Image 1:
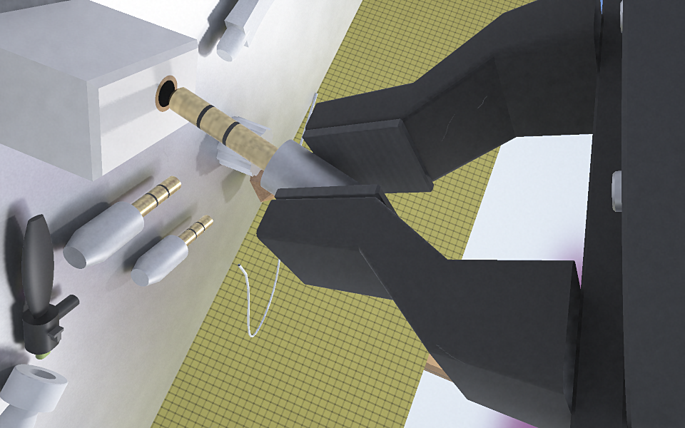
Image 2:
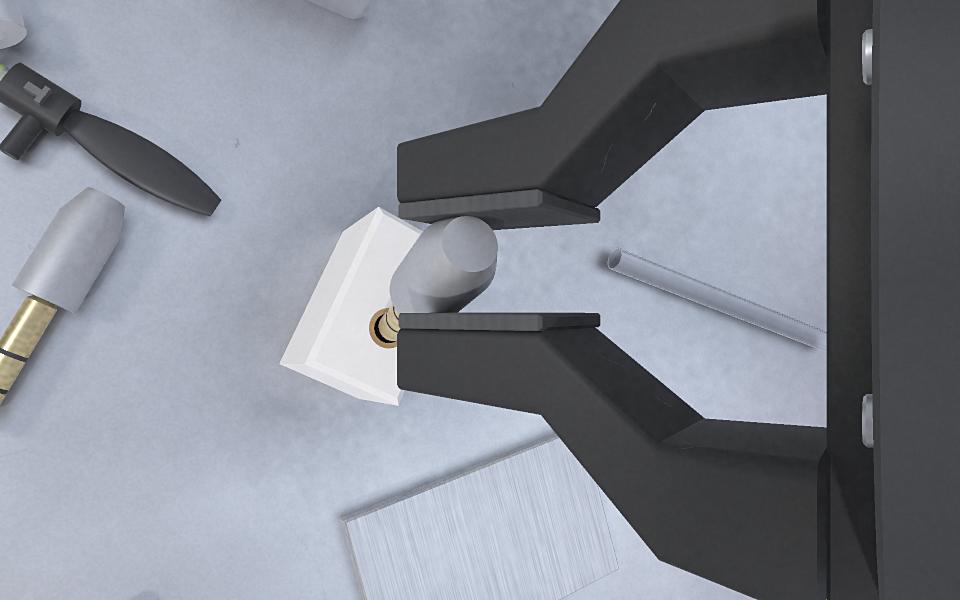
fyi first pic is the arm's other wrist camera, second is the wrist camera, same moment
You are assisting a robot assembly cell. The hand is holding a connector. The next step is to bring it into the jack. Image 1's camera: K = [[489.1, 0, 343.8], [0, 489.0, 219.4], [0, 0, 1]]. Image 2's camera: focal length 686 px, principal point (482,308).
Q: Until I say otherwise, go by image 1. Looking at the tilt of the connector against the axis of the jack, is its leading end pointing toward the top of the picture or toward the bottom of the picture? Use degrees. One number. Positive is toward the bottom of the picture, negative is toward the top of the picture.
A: -12

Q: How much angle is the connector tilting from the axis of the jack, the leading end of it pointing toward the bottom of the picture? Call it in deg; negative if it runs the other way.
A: -12

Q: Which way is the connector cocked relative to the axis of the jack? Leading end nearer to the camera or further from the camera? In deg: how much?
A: 1° further

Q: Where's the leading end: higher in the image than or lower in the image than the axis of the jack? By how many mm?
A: 0.0 mm

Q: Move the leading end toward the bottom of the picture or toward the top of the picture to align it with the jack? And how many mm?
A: 0.0 mm

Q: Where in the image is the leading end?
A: (175,96)

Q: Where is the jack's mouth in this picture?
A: (166,93)

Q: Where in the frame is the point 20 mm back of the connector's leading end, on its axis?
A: (242,141)

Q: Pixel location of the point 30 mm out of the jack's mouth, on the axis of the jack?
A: (279,137)

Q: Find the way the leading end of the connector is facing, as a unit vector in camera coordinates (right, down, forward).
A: [-0.83, -0.55, 0.10]

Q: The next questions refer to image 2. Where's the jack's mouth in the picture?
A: (388,328)

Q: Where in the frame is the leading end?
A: (392,327)

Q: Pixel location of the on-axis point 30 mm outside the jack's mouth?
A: (438,320)

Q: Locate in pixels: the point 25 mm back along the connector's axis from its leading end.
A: (419,298)

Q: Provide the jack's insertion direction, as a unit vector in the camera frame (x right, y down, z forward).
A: [-0.43, 0.07, 0.90]

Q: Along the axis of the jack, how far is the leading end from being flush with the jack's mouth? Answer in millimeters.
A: 2.4 mm

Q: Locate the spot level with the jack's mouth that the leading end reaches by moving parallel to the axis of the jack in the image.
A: (388,328)

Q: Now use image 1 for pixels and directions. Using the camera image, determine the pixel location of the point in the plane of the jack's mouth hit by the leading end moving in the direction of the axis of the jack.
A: (166,93)
